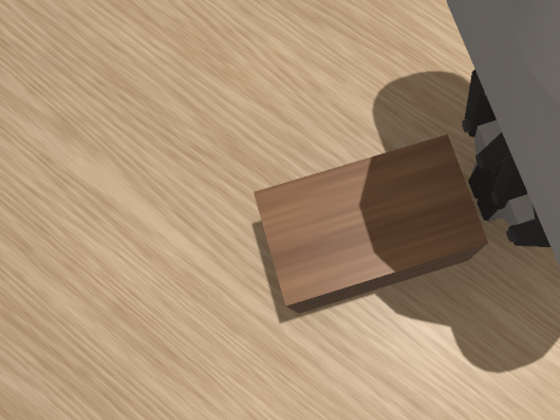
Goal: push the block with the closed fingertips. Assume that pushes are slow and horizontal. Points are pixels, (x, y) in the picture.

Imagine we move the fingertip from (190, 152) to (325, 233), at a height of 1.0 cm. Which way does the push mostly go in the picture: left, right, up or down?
right

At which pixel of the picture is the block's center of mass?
(369, 229)

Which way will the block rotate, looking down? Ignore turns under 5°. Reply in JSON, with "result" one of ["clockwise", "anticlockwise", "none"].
{"result": "anticlockwise"}
